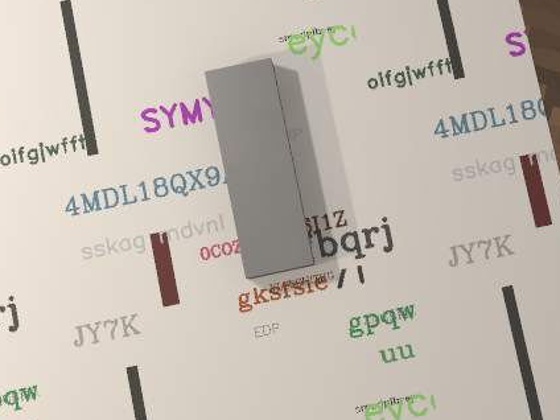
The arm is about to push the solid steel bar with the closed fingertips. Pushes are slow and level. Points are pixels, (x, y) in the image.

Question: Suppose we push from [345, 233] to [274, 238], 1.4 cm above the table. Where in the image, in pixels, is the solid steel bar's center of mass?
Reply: [259, 168]

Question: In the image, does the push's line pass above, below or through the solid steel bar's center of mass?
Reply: Below it

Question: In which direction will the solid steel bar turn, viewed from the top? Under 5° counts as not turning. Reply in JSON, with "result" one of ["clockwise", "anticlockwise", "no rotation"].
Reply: {"result": "clockwise"}
